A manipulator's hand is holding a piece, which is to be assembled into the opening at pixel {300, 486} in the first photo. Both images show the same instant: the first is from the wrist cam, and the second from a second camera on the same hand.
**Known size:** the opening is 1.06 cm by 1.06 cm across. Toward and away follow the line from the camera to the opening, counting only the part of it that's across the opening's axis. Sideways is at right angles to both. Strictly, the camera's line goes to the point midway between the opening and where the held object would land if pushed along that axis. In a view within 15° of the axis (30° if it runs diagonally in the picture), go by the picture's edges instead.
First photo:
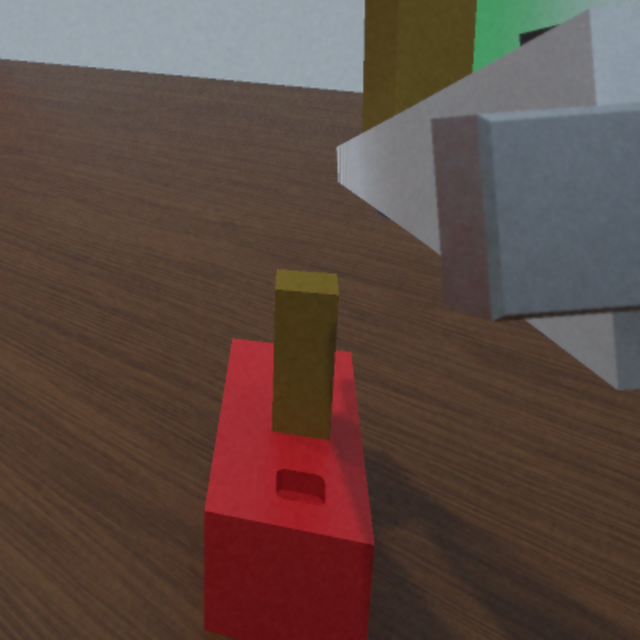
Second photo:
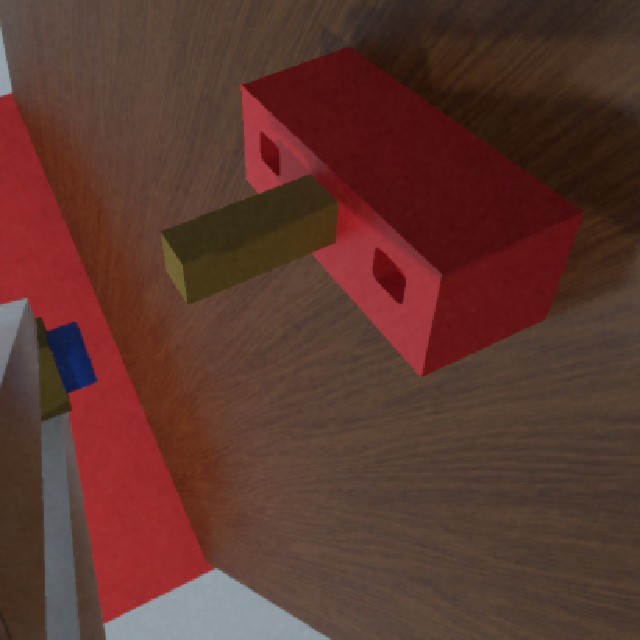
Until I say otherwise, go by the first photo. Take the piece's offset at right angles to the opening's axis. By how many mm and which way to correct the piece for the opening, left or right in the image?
17.6 mm left
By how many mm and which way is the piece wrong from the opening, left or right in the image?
17.6 mm right
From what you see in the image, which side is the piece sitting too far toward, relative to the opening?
The right
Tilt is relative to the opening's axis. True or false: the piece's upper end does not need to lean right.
false
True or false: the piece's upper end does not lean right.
true
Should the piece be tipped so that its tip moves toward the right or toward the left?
Its tip should move toward the left.
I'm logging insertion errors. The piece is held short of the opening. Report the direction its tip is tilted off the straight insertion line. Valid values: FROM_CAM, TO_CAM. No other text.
TO_CAM
